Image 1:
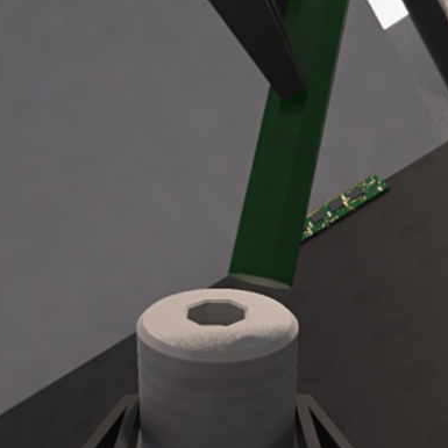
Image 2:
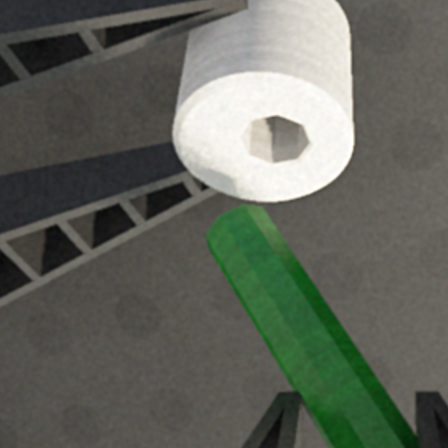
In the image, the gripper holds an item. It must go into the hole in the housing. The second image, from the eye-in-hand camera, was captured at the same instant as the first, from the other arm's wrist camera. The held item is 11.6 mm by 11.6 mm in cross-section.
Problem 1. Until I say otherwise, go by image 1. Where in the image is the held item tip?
[259, 281]

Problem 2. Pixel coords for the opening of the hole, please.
[216, 311]

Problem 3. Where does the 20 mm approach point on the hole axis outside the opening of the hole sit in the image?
[215, 220]

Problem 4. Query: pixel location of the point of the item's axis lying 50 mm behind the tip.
[310, 41]

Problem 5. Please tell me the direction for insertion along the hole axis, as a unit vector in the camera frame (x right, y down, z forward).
[0.00, 0.96, 0.28]

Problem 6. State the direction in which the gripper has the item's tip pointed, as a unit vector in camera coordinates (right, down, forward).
[-0.22, 0.96, -0.19]

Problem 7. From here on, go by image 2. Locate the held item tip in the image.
[235, 228]

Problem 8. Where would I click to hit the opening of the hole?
[274, 142]

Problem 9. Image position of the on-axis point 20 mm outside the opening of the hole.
[270, 226]

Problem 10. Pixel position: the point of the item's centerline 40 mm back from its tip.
[348, 405]

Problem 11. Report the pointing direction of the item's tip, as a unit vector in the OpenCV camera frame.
[-0.52, -0.66, 0.54]

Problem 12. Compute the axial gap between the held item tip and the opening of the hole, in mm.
11 mm

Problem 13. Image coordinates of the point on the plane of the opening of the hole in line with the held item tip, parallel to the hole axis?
[239, 184]

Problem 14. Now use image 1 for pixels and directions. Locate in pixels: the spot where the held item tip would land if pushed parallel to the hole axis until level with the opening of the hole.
[258, 334]

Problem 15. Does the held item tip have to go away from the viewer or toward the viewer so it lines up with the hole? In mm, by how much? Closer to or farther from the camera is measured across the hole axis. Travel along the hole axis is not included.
Away, 10 mm

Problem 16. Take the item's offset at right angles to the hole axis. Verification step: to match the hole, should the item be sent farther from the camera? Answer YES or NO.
YES

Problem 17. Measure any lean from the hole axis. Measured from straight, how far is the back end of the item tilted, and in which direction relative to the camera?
28.1°, away from the camera

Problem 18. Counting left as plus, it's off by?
-9 mm

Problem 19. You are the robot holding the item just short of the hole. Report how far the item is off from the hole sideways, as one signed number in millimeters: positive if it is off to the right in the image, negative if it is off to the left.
+9 mm

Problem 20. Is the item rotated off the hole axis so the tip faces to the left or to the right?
Left

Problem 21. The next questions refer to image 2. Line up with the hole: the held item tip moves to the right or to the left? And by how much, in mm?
Right, 6 mm

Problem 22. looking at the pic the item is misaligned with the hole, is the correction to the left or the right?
to the right
